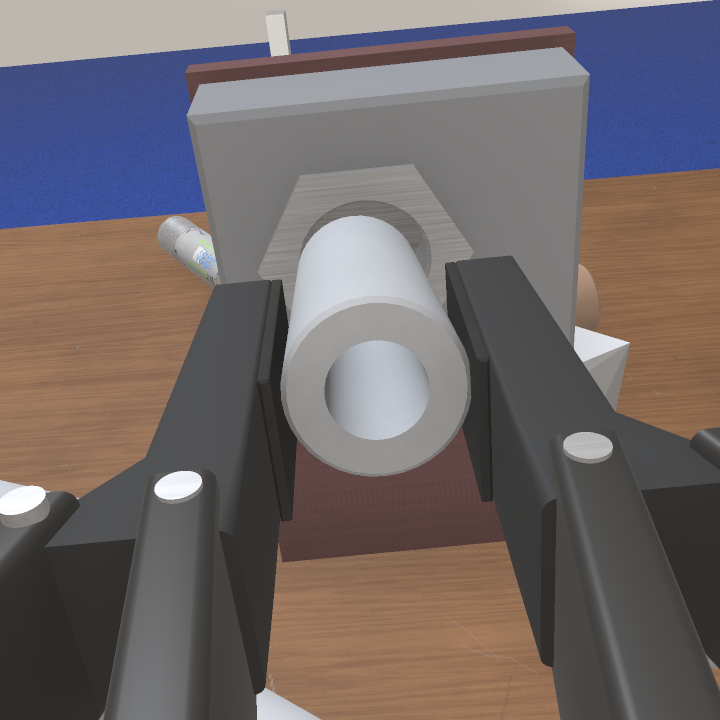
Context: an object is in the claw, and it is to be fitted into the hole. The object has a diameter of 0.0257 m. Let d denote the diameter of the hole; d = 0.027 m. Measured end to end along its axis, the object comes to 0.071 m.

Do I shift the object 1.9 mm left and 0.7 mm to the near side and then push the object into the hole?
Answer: No. That move goes the wrong way. Tilt the object's tail end 15° to the far side, pivoting on its leading end. Shift the object 1.9 mm right and 0.7 mm to the near side. Then slide it straight in.
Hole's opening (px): x=365, y=262
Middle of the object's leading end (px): x=357, y=276
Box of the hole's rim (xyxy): [303, 204, 427, 316]
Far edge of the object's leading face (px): x=363, y=333
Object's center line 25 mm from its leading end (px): x=362, y=305
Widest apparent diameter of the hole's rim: 124 px
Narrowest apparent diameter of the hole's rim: 111 px
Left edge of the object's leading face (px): x=297, y=282
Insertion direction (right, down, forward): [-0.04, -0.55, 0.83]
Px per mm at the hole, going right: 4.6
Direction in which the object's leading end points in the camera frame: [-0.04, -0.31, 0.95]
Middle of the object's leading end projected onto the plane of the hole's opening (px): x=357, y=265
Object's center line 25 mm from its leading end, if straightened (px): x=363, y=338
